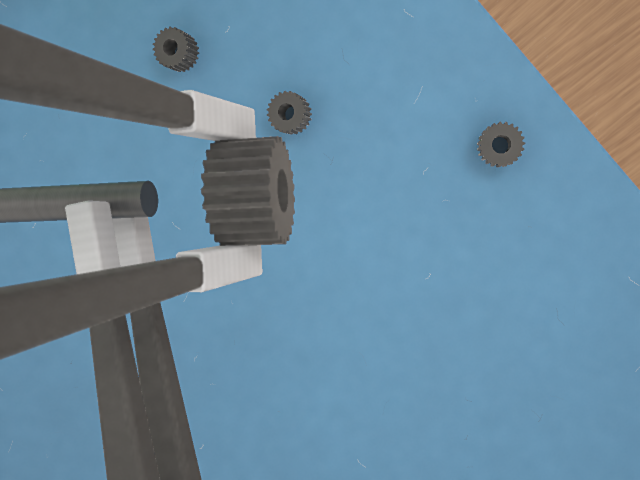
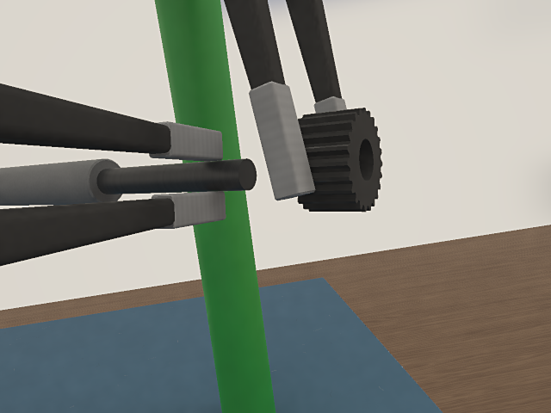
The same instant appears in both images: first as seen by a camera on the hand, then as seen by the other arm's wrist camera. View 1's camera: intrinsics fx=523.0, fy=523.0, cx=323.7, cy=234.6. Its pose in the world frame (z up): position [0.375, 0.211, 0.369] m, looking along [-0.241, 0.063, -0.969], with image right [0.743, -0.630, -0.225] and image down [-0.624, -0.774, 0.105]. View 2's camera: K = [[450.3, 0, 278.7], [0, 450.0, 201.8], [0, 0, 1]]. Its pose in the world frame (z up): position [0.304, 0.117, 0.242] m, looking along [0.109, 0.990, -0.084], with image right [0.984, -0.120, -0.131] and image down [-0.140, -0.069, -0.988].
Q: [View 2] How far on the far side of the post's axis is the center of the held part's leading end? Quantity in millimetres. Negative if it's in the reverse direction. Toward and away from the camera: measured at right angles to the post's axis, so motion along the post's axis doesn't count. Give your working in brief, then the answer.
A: View 2: leading end at [310, 163], post at [247, 174]
View 1: leading end at [221, 193], post at [149, 198]
Let g be the gap along the axis, d the offset away from view 2's camera, and s the offset downward in view 2
s ≈ -2.3 mm
In view 2 it looks 18.1 mm out along the axis: 0.82 g + 0.57 d + 0.01 s = 18.1
In view 1 it looks -0.5 mm across the axis (down is positive): -1.0 d + 0.04 s = -0.5
Solving: g = 21.8 mm, d = 0.4 mm
Answer: 0.4

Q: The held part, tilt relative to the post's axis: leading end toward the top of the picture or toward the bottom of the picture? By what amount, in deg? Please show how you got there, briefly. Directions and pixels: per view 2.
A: Leading end at [310, 163]
10 mm back along its center line: [343, 161]
If it were straight, that would be at [343, 161]
The difference has a component of 0.2 px toward the bottom of the picture
At about 3.65 px/mm, that's 0.2 / 3.65 = 0.1 mm
Its back end leans asin(0.1 / 10) = 1° that way, so its leading end points toward the top of the picture
Answer: 1° up
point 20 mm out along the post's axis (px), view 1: [218, 195]
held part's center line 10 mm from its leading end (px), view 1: [258, 191]
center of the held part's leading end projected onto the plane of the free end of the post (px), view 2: [248, 166]
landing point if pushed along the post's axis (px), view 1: [145, 197]
